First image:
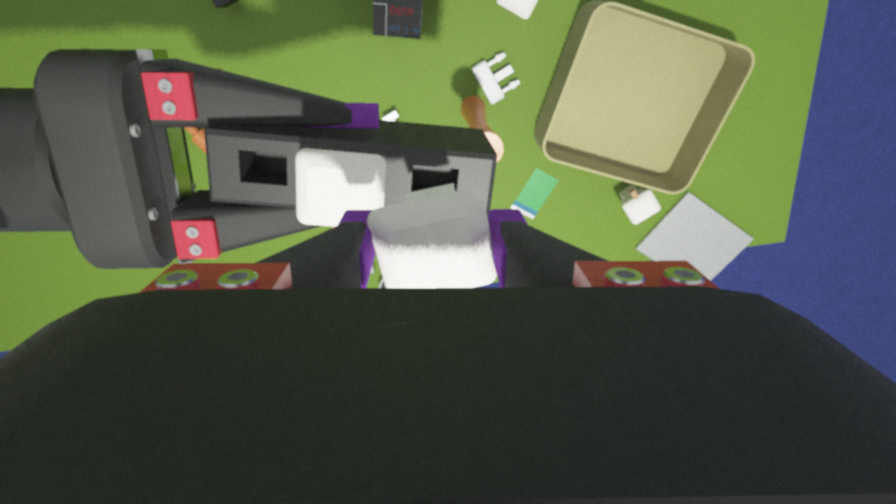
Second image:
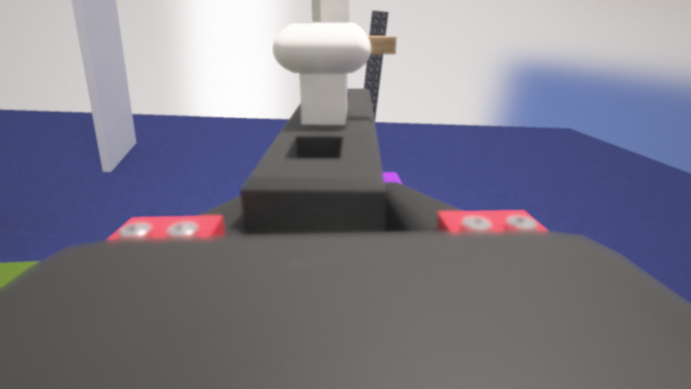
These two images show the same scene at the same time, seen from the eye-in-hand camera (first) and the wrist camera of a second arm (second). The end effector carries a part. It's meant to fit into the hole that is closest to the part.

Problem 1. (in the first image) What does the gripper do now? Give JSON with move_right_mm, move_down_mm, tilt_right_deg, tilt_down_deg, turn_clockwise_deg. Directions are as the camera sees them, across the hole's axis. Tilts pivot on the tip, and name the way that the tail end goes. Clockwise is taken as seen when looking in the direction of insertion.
{"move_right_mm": 0.5, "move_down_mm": 0.6, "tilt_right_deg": 0, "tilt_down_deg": 0, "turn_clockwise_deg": 17}
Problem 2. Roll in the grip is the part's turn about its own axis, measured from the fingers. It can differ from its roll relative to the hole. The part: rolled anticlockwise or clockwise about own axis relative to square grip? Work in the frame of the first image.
anticlockwise
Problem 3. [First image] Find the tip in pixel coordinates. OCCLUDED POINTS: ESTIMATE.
[433, 201]
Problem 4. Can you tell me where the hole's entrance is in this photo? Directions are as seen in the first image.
[434, 182]
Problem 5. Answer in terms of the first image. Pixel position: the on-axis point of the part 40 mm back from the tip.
[433, 244]
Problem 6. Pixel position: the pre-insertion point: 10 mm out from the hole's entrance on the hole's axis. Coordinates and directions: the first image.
[434, 189]
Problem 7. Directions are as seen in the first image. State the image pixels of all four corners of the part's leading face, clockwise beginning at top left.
[408, 193], [452, 183], [458, 210], [415, 219]
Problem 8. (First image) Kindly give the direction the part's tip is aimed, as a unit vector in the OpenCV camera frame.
[-0.02, -0.38, 0.92]
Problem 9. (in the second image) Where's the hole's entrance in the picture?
[332, 97]
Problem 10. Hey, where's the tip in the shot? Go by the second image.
[329, 21]
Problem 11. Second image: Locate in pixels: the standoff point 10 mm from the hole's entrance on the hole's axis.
[332, 71]
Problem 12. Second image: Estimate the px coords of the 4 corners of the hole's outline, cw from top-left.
[319, 93], [348, 93], [347, 101], [314, 101]
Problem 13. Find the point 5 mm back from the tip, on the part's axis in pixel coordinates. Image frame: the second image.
[329, 7]
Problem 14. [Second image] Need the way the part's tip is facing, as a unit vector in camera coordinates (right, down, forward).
[0.01, 0.91, 0.41]
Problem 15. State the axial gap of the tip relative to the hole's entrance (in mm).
28.2 mm
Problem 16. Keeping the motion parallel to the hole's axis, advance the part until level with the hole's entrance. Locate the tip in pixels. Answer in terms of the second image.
[331, 97]
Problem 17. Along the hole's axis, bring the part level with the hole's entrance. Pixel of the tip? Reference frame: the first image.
[433, 181]
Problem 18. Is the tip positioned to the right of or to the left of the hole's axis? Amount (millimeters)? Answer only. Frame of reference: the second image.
left, 0.6 mm
